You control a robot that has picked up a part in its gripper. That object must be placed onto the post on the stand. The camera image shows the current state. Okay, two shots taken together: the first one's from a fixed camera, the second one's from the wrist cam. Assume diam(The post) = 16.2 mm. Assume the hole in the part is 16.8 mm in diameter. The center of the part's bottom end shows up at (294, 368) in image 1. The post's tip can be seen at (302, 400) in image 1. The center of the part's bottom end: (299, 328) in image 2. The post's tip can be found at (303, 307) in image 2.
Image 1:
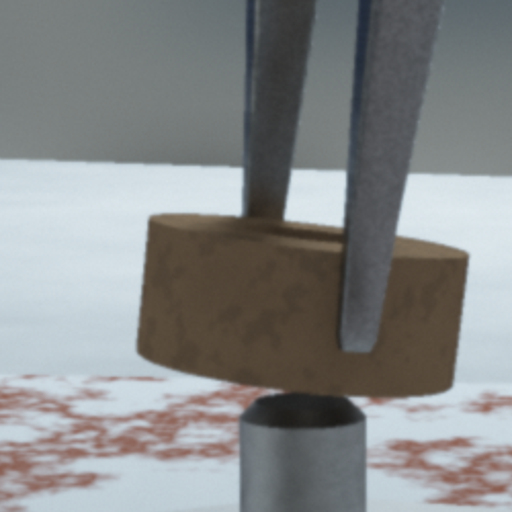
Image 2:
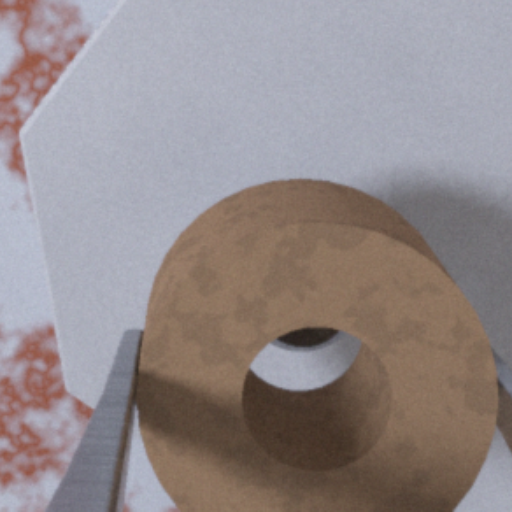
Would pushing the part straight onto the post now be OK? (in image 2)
No. Swing the part's back end 7° to the far side, pivoting on its leading end. Move the part 1 mm right. Then slide it straight on.

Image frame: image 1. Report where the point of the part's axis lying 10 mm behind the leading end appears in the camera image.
(303, 289)

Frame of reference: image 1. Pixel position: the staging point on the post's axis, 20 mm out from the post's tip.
(302, 242)

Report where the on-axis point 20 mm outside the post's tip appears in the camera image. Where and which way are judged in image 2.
(324, 405)

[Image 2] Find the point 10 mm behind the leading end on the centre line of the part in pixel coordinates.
(309, 367)

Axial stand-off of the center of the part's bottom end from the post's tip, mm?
4 mm

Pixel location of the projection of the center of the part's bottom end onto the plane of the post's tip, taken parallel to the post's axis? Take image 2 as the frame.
(296, 311)

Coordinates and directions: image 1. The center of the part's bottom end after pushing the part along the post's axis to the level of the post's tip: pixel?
(295, 399)

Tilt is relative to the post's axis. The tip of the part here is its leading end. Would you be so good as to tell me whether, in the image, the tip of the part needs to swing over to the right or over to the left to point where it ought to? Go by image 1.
It needs to swing 6° over to the right.

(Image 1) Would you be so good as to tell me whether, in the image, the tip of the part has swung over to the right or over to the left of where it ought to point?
It has swung 6° over to the left.

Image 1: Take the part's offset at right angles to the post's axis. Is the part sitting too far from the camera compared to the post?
Yes
